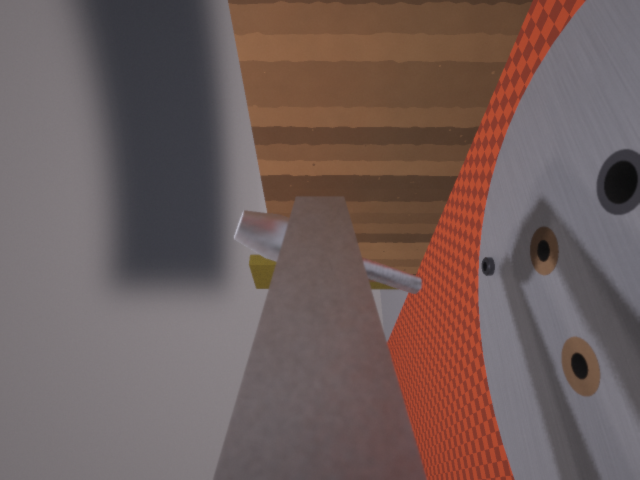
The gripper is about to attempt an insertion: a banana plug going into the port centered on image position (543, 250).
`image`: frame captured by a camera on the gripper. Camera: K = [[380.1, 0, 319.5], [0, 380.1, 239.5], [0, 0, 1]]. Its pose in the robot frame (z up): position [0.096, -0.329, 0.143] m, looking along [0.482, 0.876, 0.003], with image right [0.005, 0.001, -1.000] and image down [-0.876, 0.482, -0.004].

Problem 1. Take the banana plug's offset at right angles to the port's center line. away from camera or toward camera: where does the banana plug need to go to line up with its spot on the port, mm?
toward camera, 11.4 mm
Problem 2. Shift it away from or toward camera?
Toward
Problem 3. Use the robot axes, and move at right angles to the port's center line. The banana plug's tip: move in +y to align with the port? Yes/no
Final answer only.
no
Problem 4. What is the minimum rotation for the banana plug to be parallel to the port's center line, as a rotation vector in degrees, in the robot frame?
[-22, -9, 0]
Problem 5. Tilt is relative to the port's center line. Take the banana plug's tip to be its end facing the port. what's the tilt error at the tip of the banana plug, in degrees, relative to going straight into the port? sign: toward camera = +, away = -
-17.0°
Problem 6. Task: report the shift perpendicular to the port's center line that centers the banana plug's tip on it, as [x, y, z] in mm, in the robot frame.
[2.0, -13.4, 0.0]
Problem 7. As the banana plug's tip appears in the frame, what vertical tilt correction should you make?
Tip tilted up
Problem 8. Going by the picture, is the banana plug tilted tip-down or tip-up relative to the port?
tip-down
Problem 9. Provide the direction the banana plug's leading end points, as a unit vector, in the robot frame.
[-0.16, 0.38, -0.91]
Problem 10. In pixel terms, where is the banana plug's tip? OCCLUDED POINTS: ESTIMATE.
[418, 286]
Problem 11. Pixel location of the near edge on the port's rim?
[550, 250]
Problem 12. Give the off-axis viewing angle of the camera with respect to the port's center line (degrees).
59.7
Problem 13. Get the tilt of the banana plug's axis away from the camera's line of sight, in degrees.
59.5
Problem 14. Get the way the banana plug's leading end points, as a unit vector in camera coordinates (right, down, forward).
[0.91, 0.32, 0.25]
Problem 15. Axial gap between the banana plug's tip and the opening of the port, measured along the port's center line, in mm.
21.4 mm
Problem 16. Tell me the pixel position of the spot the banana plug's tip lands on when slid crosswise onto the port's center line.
[432, 250]
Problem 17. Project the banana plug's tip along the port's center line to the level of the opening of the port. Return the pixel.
[515, 286]
